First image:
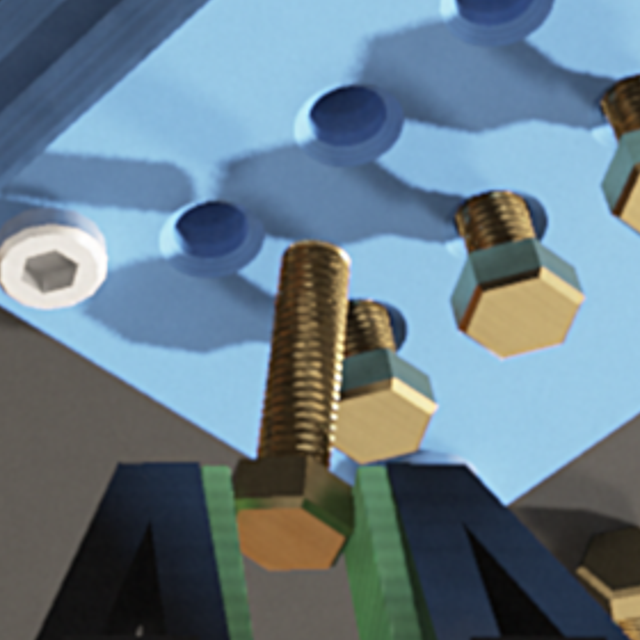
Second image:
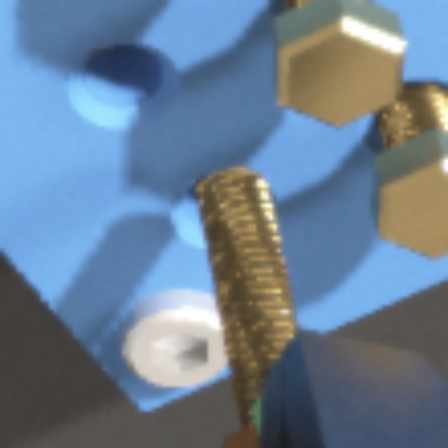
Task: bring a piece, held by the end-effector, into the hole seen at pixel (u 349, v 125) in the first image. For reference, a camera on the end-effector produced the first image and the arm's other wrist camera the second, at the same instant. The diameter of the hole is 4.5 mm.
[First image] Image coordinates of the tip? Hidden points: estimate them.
[315, 260]
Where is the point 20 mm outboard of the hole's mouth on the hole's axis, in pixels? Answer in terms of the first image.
[409, 384]
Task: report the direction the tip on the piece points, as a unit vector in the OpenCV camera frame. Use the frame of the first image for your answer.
[0.20, -0.70, 0.68]
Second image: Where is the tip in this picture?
[229, 186]
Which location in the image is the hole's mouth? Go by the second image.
[123, 86]
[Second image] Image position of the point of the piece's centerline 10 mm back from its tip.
[264, 349]
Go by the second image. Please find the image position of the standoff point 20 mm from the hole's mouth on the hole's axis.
[153, 356]
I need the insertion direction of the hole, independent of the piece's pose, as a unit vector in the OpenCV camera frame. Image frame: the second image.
[0.00, -0.60, 0.80]
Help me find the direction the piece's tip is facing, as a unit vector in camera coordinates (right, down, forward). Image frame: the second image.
[-0.09, -0.77, 0.63]
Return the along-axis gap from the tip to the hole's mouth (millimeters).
4.1
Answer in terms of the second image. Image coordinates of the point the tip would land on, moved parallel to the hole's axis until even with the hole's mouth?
[221, 135]
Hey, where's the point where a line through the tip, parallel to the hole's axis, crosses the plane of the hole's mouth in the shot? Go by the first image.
[306, 211]
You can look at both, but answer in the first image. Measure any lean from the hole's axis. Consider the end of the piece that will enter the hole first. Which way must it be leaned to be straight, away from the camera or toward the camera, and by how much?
Away from the camera, 6°
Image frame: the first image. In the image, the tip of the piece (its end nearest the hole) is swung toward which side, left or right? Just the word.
right
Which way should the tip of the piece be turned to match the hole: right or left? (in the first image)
Left
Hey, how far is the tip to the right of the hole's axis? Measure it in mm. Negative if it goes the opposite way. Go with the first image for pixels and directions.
-3.4
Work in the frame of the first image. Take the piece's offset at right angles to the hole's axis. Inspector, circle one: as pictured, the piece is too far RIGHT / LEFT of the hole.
Left
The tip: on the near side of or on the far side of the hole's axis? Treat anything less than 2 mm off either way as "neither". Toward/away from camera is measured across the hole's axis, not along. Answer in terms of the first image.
Far side
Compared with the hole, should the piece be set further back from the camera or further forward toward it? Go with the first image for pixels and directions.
Further forward
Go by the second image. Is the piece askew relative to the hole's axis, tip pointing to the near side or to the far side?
Near side
